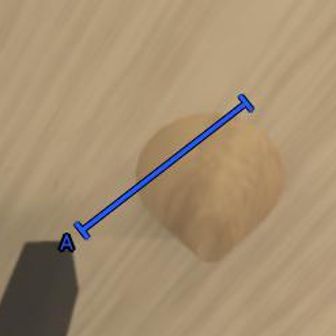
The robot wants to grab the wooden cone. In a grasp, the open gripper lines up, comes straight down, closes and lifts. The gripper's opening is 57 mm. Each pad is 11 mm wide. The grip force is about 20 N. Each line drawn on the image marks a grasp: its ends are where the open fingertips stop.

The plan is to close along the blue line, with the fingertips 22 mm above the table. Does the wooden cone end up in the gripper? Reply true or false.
false
